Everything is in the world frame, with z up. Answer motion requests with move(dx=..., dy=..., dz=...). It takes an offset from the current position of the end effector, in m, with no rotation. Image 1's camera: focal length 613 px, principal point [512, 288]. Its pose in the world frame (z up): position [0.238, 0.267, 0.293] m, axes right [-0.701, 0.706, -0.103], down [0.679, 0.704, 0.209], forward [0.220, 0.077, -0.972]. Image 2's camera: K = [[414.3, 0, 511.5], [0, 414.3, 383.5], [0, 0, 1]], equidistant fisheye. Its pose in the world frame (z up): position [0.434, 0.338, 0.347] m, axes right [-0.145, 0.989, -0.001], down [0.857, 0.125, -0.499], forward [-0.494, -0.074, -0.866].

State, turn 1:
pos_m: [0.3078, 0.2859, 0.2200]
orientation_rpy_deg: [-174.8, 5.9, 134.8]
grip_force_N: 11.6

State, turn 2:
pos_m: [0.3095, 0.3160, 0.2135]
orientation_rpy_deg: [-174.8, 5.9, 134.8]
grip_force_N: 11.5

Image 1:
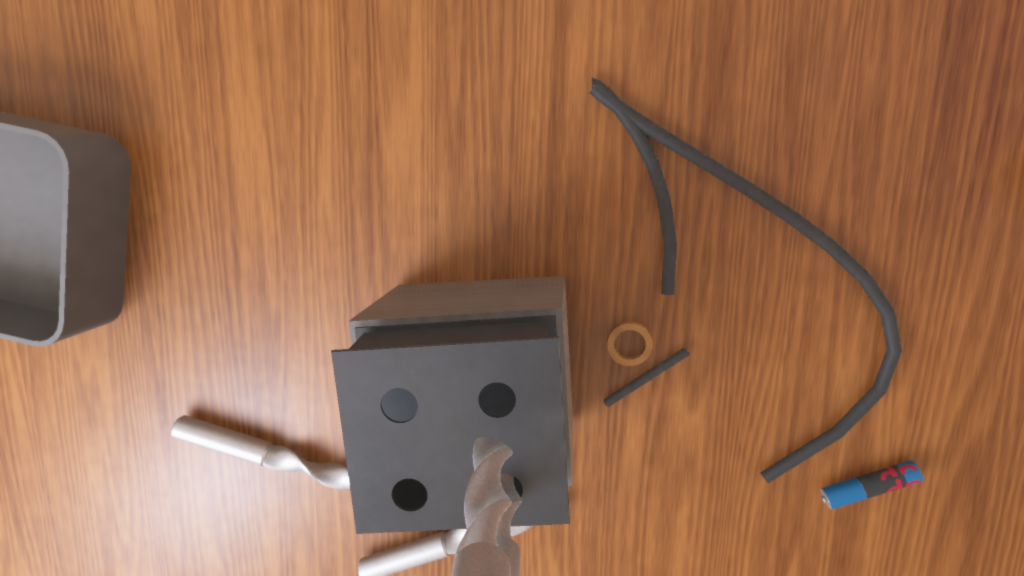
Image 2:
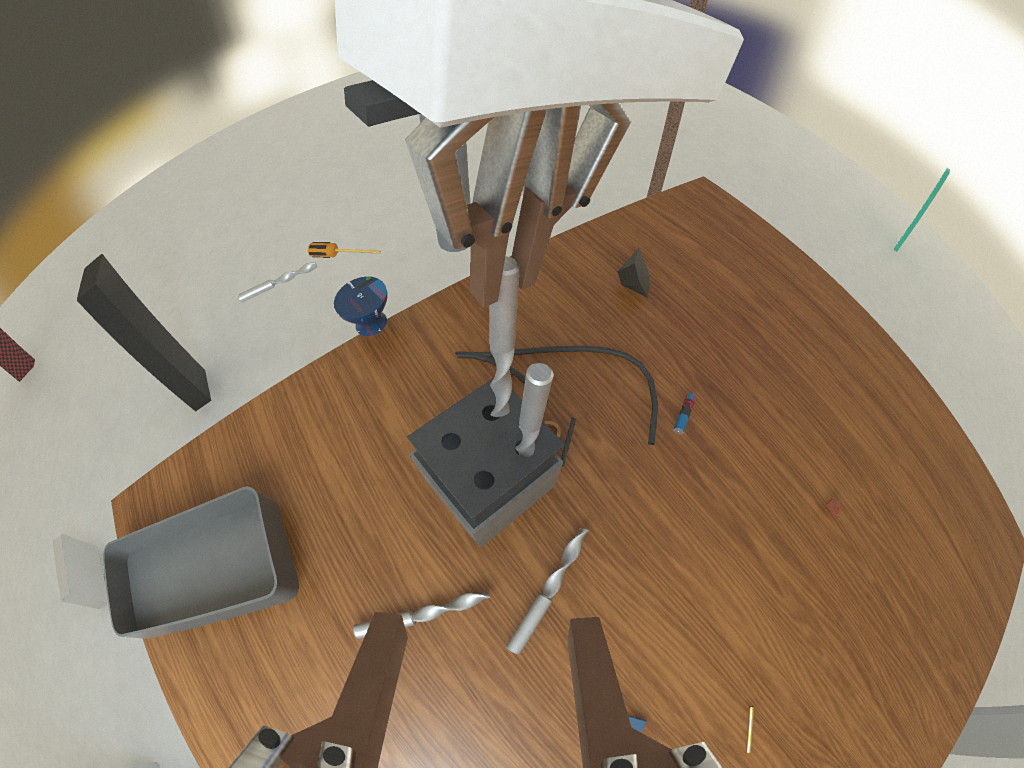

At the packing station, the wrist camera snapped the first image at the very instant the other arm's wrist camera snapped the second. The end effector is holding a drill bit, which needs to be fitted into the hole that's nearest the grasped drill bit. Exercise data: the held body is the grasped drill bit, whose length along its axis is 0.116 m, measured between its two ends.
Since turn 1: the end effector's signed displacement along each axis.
[0.0017, 0.0301, -0.0065]
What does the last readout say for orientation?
[-174.8, 5.9, 134.8]
